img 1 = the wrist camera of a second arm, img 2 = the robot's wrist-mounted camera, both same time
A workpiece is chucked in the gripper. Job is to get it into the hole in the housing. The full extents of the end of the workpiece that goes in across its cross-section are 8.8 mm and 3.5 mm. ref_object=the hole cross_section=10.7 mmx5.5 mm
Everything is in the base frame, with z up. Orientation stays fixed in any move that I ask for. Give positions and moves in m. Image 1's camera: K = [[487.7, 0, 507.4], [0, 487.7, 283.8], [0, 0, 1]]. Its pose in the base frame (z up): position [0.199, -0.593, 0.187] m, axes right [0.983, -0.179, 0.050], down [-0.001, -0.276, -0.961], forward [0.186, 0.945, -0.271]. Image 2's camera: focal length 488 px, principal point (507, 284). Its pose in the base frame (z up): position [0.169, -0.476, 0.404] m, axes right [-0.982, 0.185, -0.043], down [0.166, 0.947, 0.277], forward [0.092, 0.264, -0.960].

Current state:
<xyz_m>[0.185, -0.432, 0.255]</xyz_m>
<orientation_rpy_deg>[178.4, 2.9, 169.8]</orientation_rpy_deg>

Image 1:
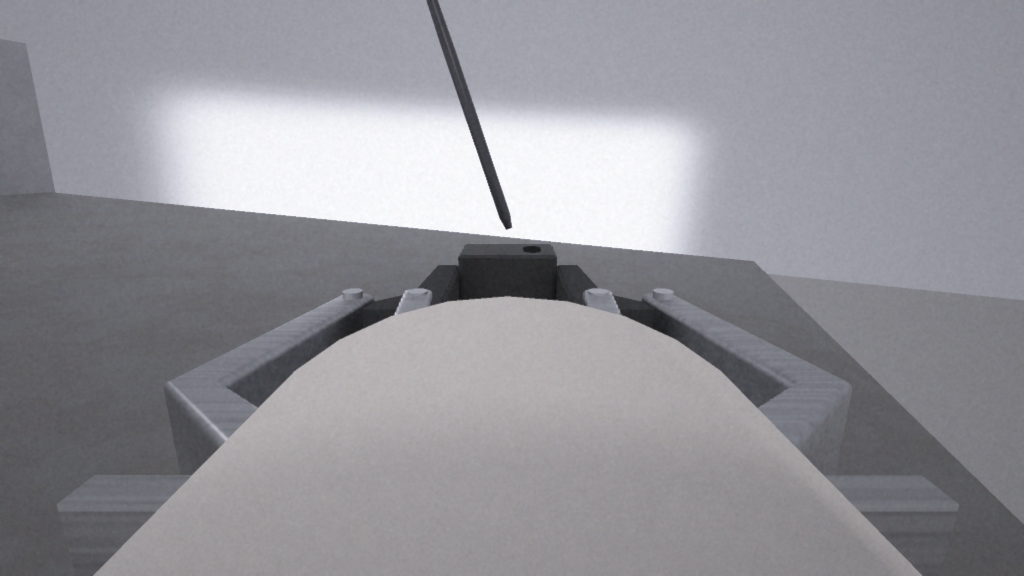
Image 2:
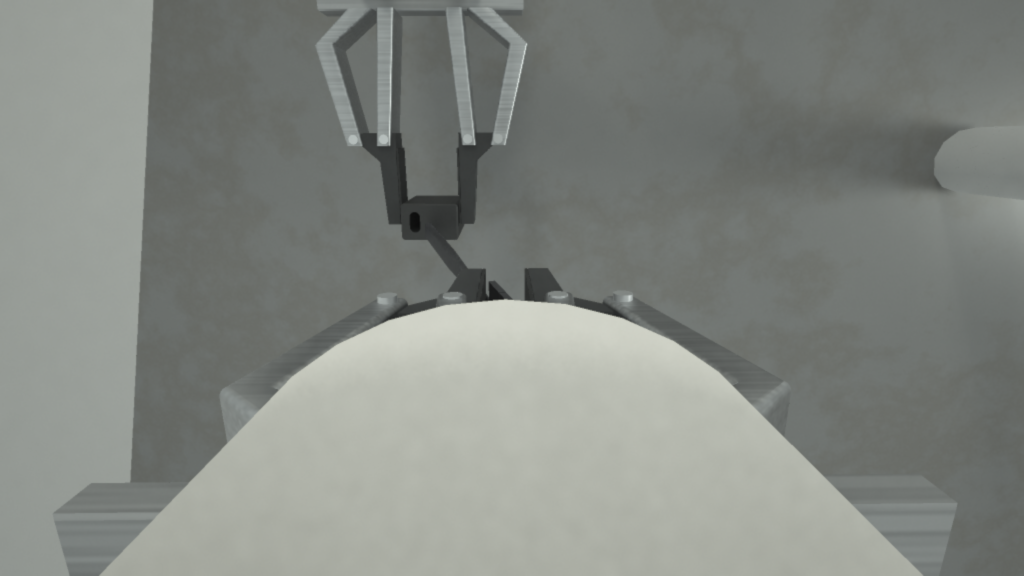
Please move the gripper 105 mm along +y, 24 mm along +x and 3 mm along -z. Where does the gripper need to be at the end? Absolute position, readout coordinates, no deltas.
[0.209, -0.327, 0.252]
